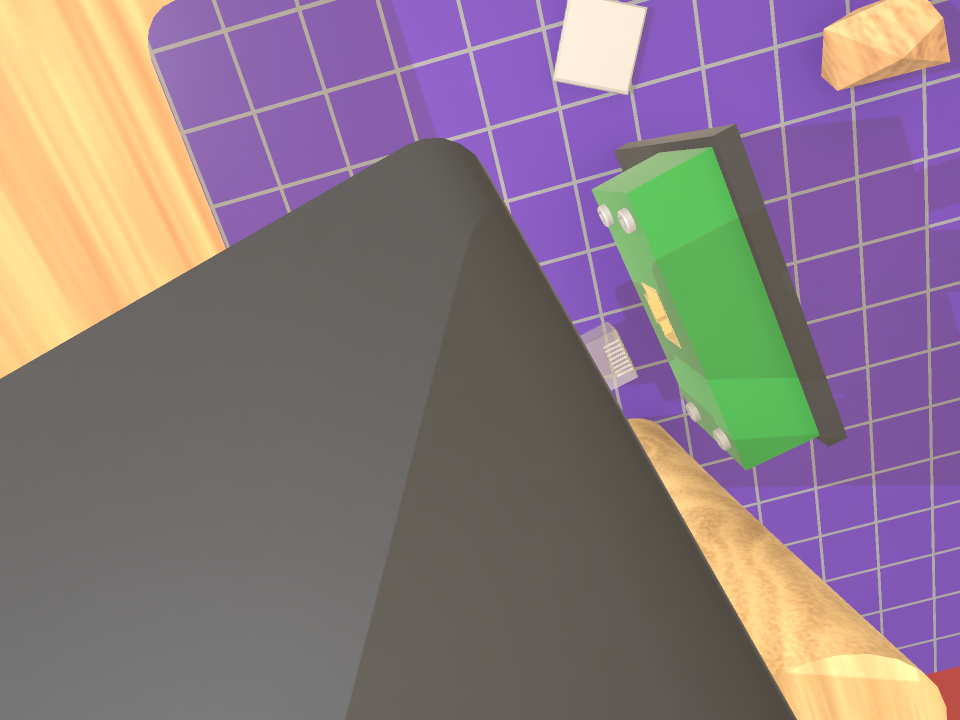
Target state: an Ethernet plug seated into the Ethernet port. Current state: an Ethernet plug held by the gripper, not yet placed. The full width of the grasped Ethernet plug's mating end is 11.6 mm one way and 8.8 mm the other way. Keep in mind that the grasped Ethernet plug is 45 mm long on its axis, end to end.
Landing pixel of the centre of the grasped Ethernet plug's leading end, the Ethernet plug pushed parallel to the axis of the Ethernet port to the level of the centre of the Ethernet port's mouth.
(668,325)

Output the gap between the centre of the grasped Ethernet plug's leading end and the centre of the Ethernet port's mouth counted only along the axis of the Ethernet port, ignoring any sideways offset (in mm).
10.3

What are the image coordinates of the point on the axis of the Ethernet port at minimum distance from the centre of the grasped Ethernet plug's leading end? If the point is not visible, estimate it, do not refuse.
(616,337)

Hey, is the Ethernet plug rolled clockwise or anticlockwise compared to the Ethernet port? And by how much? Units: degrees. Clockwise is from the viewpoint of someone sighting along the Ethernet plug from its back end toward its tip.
0.0°

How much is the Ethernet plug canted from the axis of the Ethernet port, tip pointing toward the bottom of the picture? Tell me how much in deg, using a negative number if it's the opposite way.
0.0

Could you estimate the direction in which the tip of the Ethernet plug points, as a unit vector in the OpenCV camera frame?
[0.88, -0.46, -0.10]

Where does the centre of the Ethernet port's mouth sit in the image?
(661,314)

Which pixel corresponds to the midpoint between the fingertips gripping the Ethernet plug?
(510,401)

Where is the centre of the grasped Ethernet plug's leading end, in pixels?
(623,348)

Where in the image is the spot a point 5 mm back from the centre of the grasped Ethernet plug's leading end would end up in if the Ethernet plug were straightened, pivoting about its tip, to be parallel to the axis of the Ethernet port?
(601,359)

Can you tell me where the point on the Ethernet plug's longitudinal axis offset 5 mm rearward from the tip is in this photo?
(601,359)
